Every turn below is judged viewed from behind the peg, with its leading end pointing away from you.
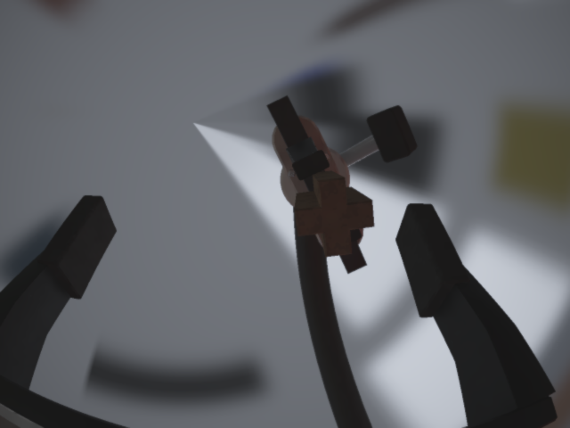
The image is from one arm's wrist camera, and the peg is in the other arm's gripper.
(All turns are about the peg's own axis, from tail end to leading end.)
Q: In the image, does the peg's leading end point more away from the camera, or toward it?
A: Toward
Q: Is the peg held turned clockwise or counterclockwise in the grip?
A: Counterclockwise
